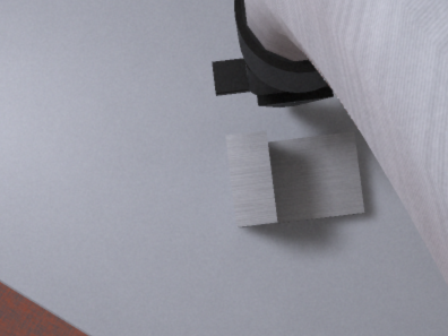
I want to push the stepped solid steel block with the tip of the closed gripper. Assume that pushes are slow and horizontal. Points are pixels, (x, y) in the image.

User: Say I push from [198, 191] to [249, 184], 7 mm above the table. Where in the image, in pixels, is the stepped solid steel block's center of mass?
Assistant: [275, 181]

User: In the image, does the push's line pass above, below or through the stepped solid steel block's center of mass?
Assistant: Through it

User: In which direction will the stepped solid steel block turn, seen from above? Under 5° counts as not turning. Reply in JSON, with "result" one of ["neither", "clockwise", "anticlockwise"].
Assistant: {"result": "neither"}
